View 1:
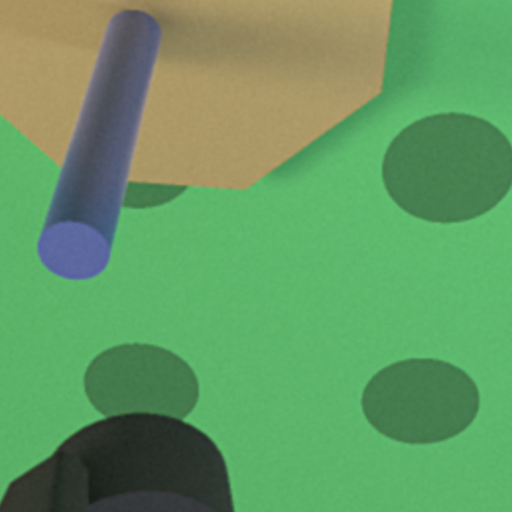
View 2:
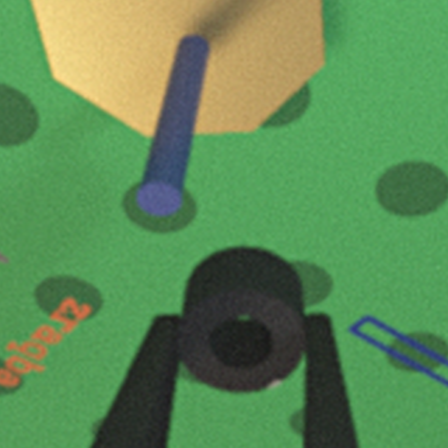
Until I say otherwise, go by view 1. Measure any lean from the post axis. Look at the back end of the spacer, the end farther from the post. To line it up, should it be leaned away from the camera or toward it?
Away
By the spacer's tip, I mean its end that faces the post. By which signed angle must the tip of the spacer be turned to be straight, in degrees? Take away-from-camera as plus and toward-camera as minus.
-8°
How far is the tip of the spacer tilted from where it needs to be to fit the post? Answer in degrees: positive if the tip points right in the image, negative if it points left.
-9°
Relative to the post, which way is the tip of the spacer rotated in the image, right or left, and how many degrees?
Left, 9 degrees
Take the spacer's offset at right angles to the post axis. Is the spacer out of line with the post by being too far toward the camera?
No
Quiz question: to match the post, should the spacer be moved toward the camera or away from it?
Toward it
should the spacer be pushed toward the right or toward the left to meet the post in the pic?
toward the left
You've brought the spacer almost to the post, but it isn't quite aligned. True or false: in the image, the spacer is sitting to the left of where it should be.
False
